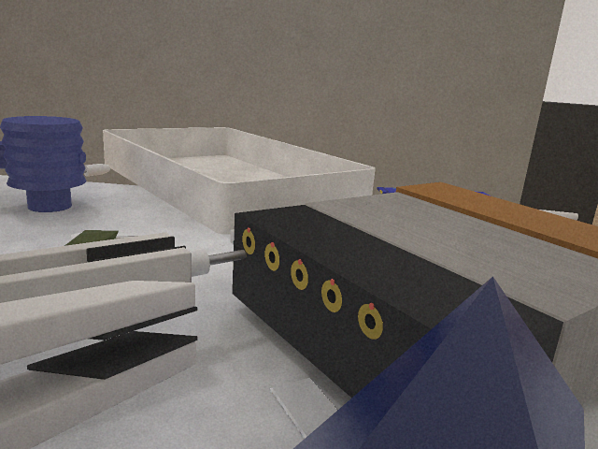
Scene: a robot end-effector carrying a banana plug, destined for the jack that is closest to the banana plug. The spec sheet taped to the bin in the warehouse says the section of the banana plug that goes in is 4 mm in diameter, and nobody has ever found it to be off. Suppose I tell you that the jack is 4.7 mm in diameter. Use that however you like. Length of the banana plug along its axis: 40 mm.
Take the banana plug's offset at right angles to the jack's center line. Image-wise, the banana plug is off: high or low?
Low
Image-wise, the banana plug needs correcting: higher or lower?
Higher
